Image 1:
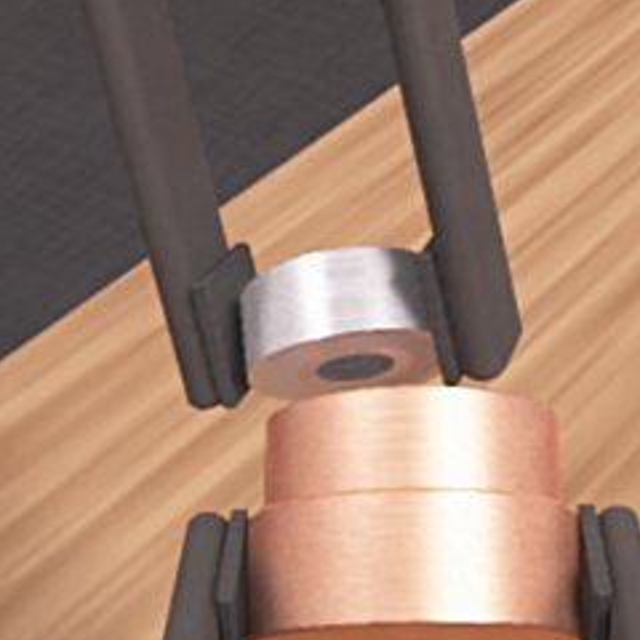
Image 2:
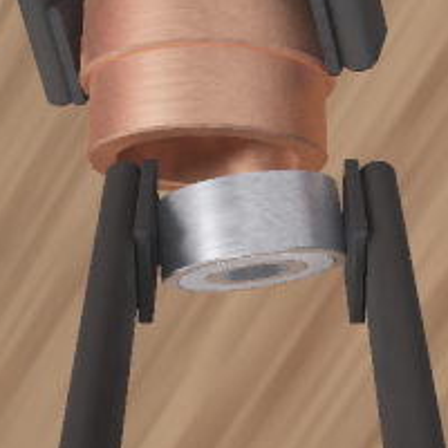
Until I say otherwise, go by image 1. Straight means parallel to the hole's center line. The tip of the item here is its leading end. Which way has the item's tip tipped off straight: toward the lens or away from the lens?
Toward the lens, by 3°.

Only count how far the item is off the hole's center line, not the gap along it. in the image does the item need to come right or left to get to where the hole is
right

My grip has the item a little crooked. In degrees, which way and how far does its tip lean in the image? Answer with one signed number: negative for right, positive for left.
-7°

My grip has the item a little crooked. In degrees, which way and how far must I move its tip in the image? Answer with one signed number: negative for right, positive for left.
7°

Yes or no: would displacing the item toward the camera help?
No

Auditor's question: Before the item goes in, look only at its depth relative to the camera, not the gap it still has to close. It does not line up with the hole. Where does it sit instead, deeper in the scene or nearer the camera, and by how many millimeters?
Nearer the camera, 2.2 mm

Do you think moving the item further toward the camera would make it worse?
Yes
